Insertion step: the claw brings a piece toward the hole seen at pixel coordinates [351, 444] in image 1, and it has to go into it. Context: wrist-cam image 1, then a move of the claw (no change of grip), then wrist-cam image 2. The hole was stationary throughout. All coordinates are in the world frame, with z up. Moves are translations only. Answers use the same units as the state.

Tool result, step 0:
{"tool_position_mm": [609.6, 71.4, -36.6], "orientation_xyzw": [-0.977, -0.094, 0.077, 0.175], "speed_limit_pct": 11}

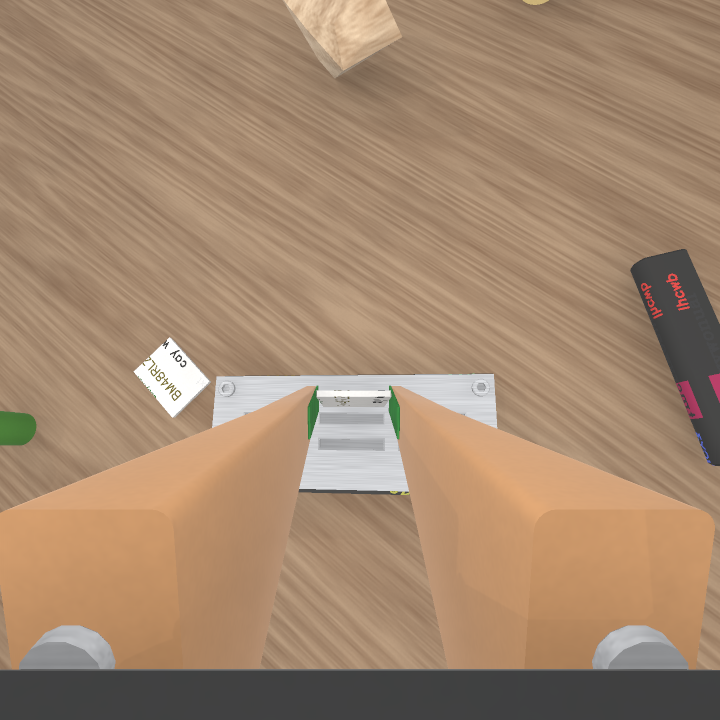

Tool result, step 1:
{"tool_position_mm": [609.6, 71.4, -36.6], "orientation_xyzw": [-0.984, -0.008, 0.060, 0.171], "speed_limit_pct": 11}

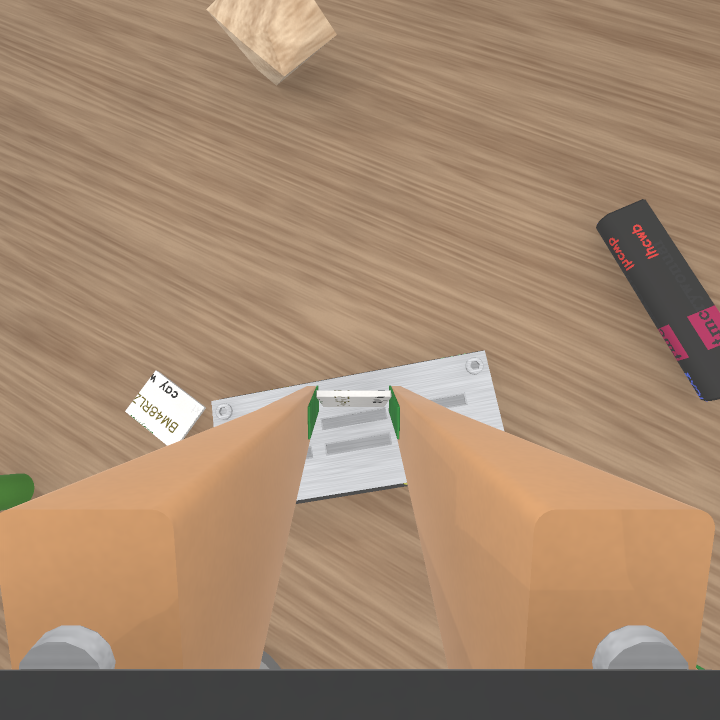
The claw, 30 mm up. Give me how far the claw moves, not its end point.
[0.0, 0.0, 30.0]
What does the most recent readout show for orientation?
[-0.984, -0.008, 0.060, 0.171]
